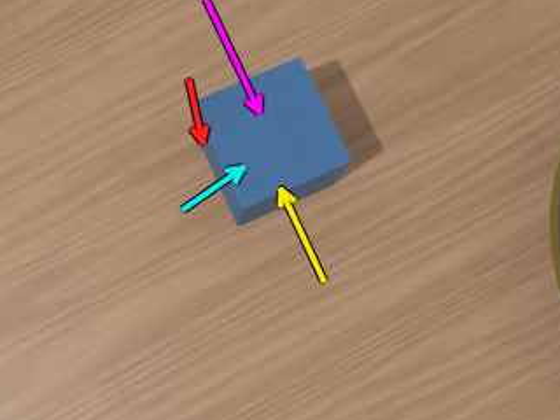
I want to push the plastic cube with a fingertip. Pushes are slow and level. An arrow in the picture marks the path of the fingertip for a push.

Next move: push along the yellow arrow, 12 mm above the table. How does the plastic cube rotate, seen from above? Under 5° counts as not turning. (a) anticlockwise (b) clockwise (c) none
c
